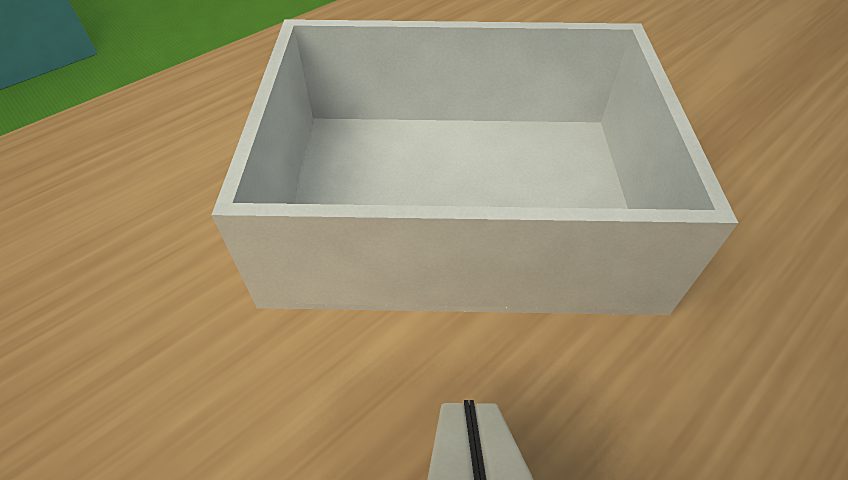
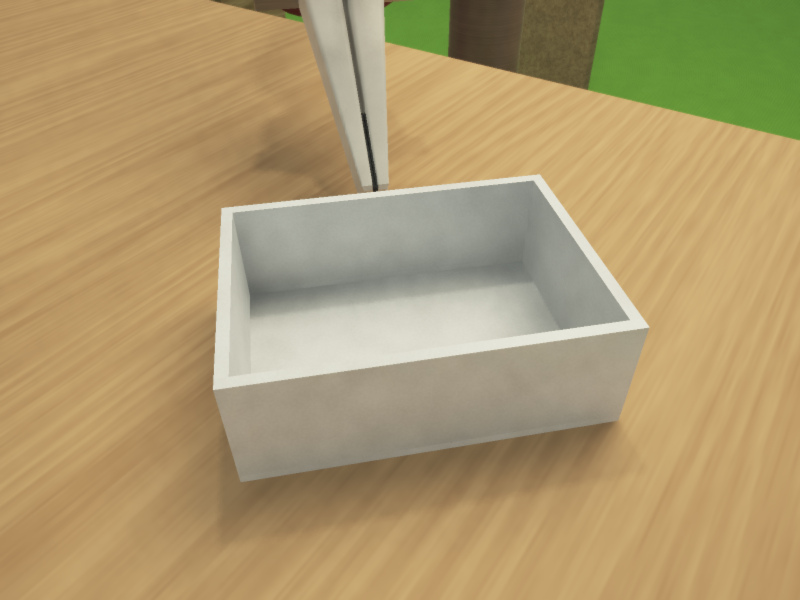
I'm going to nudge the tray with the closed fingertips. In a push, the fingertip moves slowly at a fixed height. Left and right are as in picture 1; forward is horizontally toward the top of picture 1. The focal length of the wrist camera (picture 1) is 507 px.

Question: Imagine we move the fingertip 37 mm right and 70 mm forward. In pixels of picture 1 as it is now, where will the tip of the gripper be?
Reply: (574, 206)

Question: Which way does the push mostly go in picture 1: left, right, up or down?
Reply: up

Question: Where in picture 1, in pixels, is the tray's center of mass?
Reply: (461, 169)

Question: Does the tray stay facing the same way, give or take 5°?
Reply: No

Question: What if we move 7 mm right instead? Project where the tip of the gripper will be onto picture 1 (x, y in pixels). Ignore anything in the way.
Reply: (500, 433)
